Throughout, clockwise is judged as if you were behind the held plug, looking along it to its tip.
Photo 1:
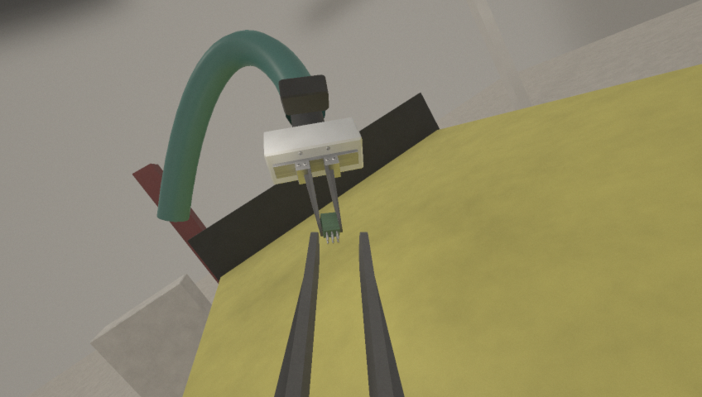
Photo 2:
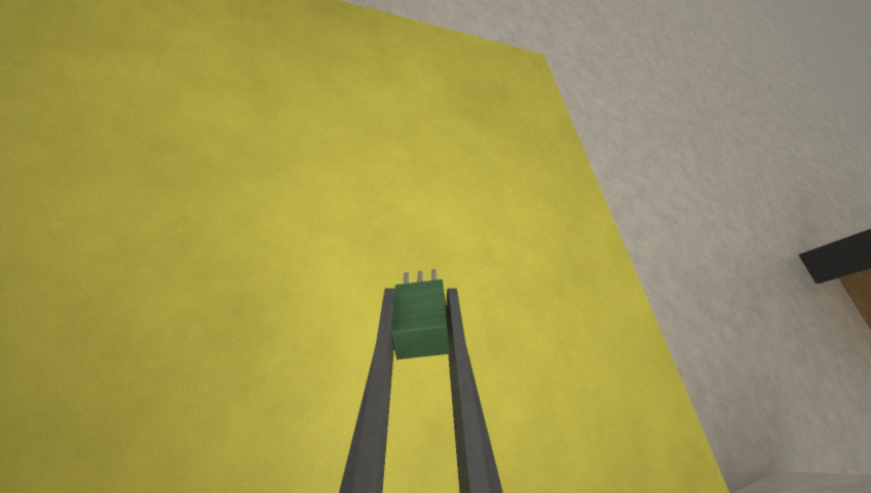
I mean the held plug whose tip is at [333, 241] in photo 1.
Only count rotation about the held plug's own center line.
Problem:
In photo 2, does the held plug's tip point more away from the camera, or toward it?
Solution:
Away
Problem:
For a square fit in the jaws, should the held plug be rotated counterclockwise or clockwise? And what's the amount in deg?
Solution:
Clockwise, 8°
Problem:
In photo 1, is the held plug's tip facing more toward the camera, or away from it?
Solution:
Toward
